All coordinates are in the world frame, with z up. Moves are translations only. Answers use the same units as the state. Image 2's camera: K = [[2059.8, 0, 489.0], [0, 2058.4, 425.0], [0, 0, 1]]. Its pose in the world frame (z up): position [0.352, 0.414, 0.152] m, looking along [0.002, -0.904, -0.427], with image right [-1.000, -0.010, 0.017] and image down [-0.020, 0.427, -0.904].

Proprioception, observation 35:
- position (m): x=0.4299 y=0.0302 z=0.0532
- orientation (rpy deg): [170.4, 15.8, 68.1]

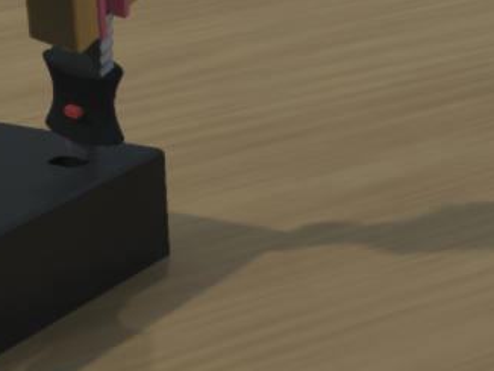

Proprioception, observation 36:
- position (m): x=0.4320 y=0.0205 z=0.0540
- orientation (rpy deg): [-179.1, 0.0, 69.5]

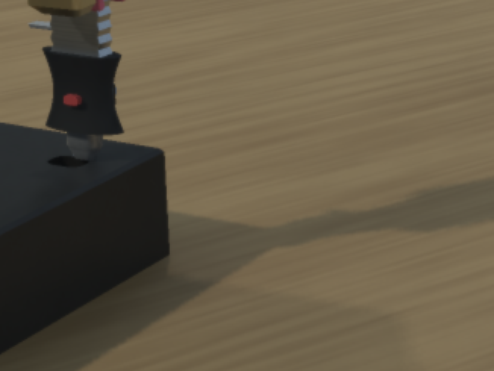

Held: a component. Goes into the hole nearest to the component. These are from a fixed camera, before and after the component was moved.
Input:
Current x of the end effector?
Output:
0.4320 m

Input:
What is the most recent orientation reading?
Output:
[-179.1, 0.0, 69.5]
